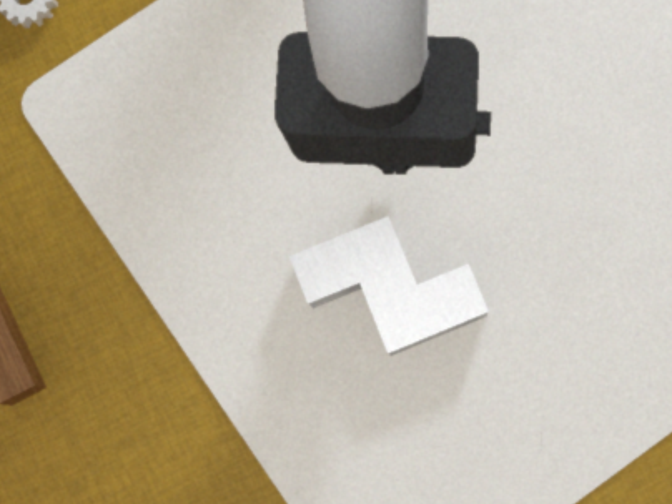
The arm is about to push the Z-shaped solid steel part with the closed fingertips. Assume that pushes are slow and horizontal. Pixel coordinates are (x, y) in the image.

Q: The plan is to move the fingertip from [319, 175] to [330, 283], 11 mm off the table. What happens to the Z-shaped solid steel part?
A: It slides, and turns counterclockwise by about 20° (seen from above).
